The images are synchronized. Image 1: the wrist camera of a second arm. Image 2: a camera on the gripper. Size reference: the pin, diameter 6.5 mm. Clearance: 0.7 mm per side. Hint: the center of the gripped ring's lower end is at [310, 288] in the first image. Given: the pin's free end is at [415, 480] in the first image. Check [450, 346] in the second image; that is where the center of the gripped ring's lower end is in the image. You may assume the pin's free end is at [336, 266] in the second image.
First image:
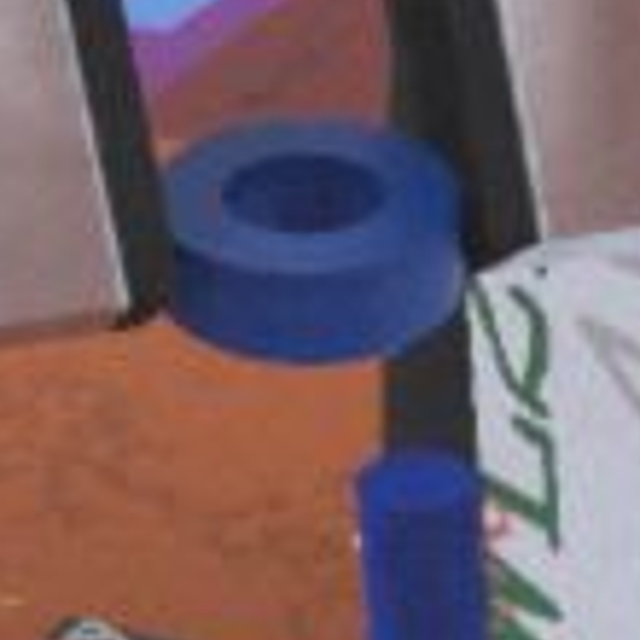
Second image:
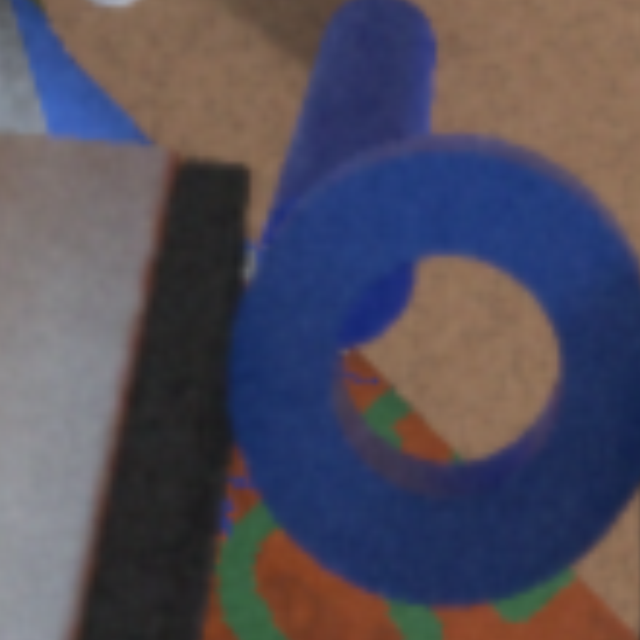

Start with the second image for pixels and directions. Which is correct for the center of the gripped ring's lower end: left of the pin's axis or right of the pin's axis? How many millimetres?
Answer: right, 4.7 mm

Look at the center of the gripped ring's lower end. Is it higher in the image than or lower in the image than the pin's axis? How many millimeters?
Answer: higher, 0.1 mm

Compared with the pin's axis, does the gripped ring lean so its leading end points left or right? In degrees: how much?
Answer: right, 0.8°

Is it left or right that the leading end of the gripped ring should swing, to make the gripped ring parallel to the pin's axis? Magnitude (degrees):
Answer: left, 0.8°

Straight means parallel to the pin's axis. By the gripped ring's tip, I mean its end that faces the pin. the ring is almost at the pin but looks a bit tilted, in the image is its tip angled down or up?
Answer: its tip is angled down.
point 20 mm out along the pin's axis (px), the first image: [386, 123]
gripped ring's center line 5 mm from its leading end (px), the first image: [304, 198]
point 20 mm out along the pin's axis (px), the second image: [307, 411]
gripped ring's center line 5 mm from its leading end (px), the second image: [446, 374]
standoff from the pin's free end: 12.2 mm
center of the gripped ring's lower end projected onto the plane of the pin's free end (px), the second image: [453, 264]
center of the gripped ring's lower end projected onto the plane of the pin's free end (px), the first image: [331, 501]
